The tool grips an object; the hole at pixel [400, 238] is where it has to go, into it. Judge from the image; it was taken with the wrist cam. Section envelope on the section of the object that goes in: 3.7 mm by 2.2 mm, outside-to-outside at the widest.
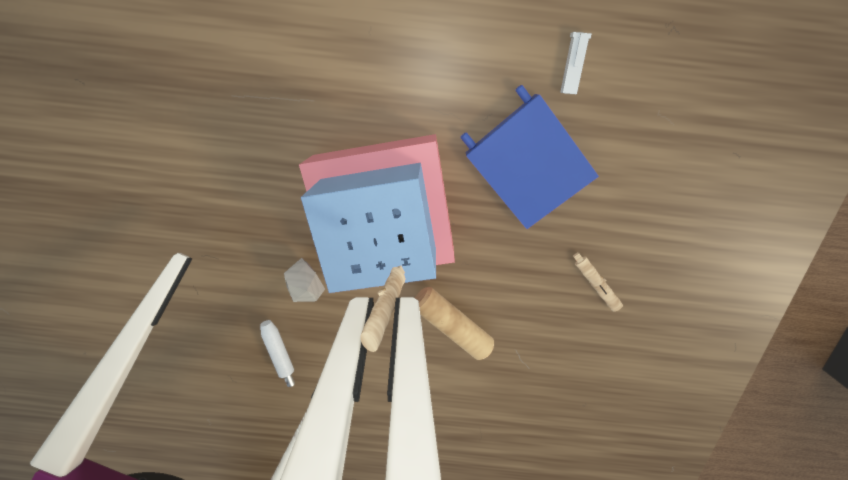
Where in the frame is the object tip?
(400, 269)
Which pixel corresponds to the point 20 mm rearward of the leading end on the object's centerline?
(389, 295)
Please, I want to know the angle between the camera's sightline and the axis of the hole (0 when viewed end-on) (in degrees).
23°
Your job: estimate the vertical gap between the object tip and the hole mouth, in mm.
19.8 mm
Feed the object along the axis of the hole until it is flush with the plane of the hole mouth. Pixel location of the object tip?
(404, 249)
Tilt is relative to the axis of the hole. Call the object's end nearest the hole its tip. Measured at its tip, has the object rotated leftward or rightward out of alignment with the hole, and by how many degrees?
Rightward, 7°
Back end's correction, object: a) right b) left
a
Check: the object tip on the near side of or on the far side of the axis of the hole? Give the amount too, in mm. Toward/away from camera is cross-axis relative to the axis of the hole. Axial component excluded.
far side, 5.1 mm
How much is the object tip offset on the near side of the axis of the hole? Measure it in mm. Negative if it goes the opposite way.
-5.1
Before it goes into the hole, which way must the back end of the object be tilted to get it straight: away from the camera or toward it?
The back end must be tilted 2° toward the camera.
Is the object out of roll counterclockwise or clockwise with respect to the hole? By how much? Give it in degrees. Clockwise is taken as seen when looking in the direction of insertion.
Unclear from this view: somewhere between 7° counterclockwise and 38° counterclockwise. A closer look or another angle would help.
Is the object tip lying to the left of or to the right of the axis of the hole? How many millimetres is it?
right, 2.5 mm
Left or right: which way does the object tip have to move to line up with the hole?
left
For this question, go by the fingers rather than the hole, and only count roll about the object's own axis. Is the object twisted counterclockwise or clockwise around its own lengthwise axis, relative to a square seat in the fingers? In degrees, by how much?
Hard to tell from this view: somewhere between 18° counterclockwise and 48° counterclockwise. I'd look again from closer, or from another side.
